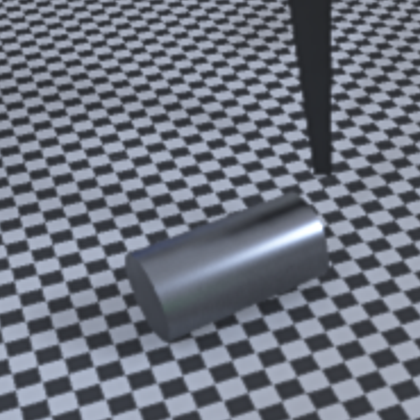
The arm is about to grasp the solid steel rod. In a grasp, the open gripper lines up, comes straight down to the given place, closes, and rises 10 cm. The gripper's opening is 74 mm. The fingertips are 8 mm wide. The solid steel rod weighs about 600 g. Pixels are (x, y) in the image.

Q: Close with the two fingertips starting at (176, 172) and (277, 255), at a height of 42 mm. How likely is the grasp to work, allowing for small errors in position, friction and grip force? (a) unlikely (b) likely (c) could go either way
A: a
